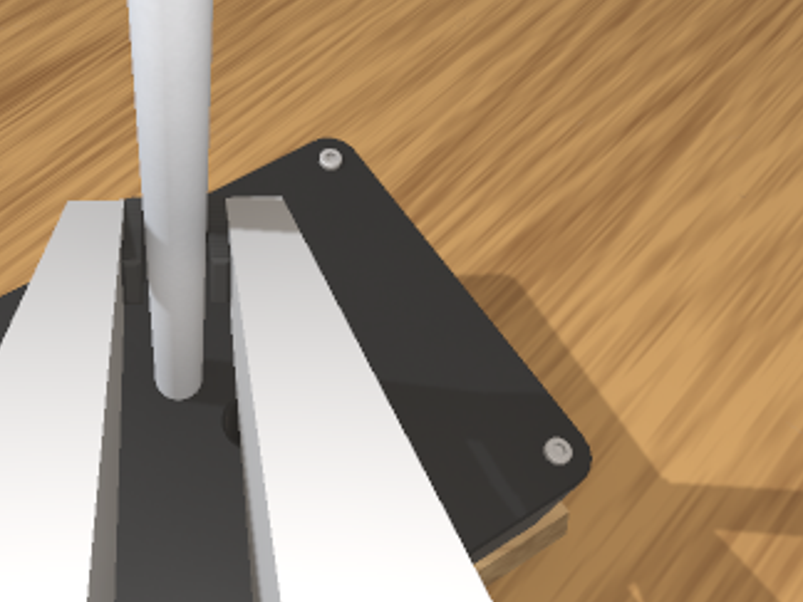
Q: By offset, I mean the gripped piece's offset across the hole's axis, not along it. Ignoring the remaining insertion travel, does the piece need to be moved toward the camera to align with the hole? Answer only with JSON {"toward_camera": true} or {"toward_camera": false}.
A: {"toward_camera": true}
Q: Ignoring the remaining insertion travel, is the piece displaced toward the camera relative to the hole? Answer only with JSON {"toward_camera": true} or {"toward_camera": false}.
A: {"toward_camera": false}
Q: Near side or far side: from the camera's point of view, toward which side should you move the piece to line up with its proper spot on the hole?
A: Near side
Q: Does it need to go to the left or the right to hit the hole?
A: right
